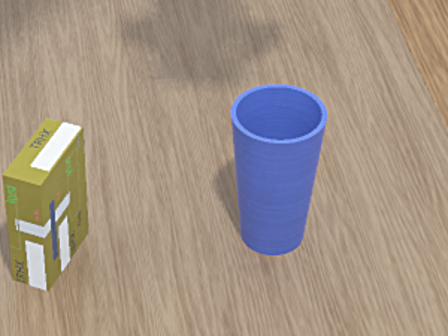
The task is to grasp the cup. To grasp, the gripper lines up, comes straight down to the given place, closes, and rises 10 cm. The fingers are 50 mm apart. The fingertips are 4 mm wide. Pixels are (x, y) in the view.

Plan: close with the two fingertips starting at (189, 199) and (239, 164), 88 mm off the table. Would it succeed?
No
